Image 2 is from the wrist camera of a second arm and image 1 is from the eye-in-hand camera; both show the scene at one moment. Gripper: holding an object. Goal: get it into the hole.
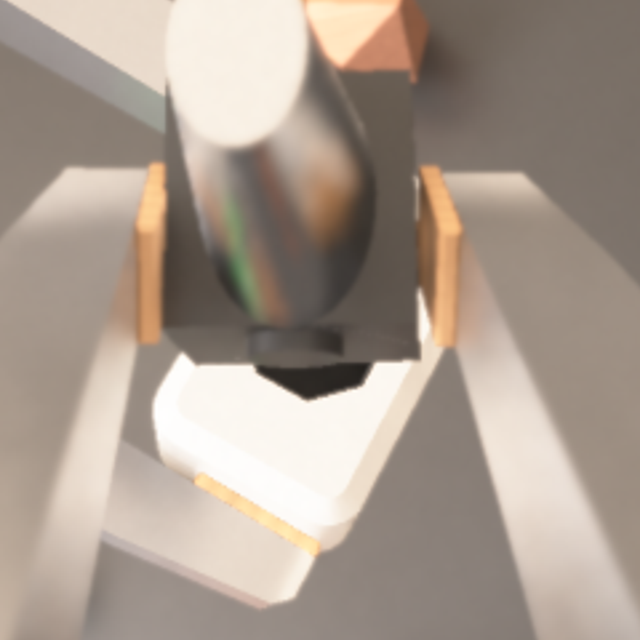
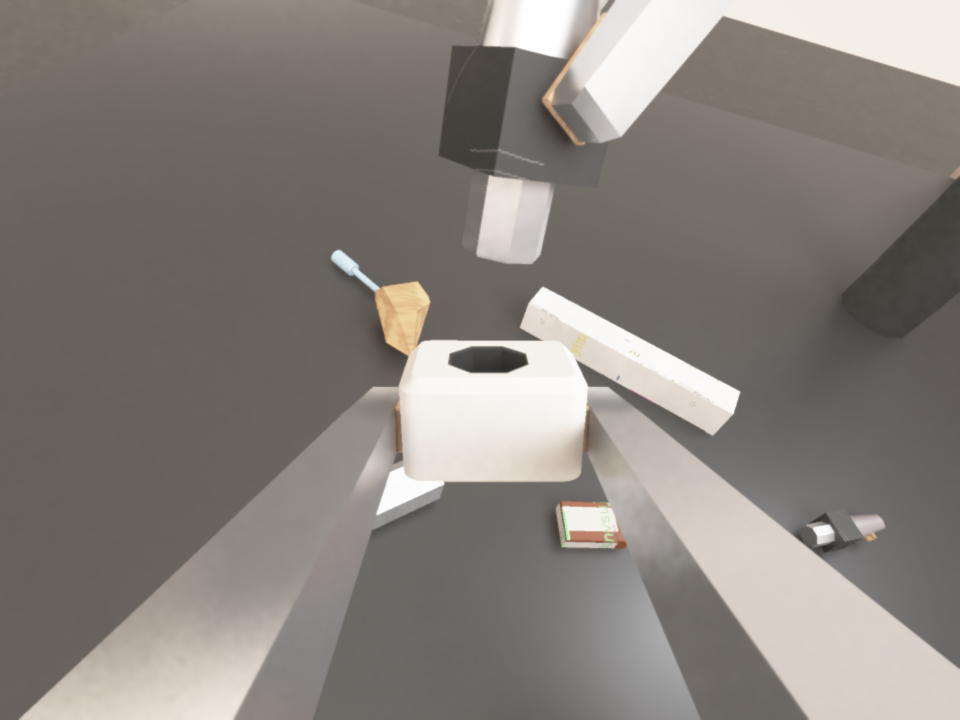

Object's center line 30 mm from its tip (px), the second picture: (537, 51)
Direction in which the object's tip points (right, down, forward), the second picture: [-0.16, 0.89, 0.42]
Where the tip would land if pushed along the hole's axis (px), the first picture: (305, 344)
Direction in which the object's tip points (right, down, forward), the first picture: [0.09, 0.34, 0.94]
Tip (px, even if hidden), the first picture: (318, 284)
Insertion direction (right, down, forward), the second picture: [0.00, 0.94, 0.35]
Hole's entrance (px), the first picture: (314, 328)
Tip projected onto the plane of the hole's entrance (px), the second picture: (499, 358)

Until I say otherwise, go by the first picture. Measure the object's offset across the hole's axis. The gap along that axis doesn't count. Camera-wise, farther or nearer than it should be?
Nearer

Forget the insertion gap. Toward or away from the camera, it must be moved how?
Away from the camera

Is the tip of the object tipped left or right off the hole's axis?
Right

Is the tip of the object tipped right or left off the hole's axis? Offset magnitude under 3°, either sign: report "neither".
Right
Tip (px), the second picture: (500, 252)
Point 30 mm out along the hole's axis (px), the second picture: (489, 184)

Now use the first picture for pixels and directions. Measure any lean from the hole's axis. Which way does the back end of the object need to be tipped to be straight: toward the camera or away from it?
The back end needs to be tipped away from the camera.

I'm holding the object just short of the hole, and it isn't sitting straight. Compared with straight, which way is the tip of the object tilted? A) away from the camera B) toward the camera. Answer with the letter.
A

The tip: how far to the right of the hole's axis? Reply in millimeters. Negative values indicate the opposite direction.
-0.6
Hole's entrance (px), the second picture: (488, 358)
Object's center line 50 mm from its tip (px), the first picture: (253, 94)
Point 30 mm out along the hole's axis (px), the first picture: (339, 222)

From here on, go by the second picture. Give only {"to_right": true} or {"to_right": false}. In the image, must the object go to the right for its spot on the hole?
{"to_right": false}

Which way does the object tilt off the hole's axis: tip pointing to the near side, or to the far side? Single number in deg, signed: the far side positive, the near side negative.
4

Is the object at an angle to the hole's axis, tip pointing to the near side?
No
